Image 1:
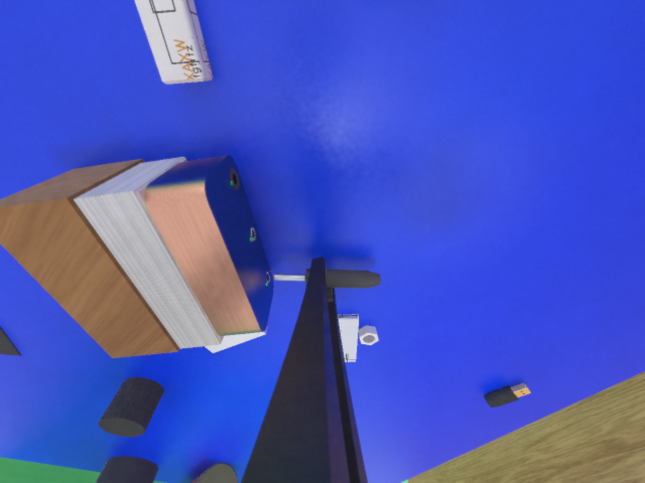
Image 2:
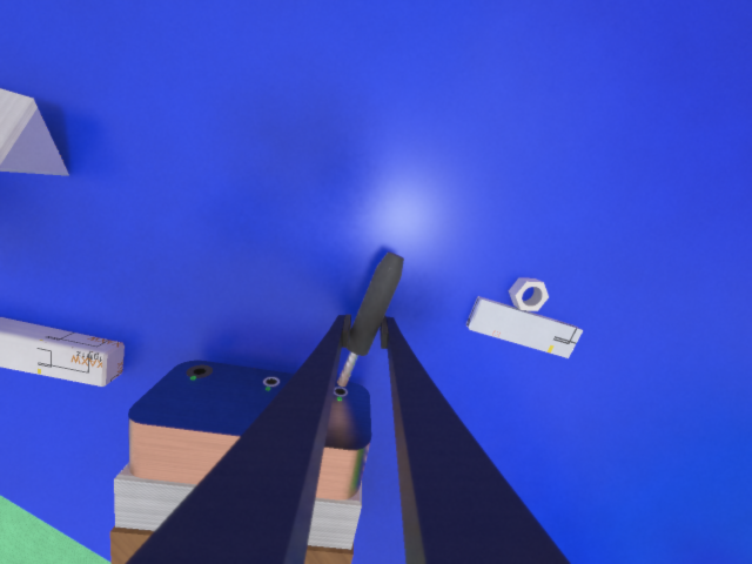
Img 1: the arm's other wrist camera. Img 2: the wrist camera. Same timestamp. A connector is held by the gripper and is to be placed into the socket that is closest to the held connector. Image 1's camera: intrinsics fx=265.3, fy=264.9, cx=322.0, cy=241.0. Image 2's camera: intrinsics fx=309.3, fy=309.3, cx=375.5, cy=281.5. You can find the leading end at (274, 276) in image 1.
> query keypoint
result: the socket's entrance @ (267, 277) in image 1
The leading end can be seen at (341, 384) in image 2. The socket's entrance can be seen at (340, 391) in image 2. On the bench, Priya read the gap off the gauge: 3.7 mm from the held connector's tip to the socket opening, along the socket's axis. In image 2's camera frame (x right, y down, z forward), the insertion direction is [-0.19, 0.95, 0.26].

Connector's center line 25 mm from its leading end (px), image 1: (318, 277)
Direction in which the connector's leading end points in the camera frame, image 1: [-1.00, -0.03, -0.04]
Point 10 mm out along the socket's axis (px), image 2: (344, 371)
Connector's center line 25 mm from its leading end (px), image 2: (362, 333)
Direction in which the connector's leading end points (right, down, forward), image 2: [-0.37, 0.90, 0.23]
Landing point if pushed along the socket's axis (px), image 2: (339, 391)
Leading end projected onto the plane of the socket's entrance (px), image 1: (267, 277)
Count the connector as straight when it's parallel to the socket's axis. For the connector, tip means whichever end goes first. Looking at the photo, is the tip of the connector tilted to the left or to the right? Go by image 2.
To the left.
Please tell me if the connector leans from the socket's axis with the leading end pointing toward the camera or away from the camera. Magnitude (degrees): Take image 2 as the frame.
1 degree toward
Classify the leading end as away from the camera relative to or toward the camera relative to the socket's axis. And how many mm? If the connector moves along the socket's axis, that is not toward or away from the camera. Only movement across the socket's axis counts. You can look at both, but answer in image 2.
0 mm
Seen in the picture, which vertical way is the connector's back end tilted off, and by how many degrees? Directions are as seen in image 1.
Down, 8°
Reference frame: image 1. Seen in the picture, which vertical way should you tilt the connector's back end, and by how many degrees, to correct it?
Up, 8°
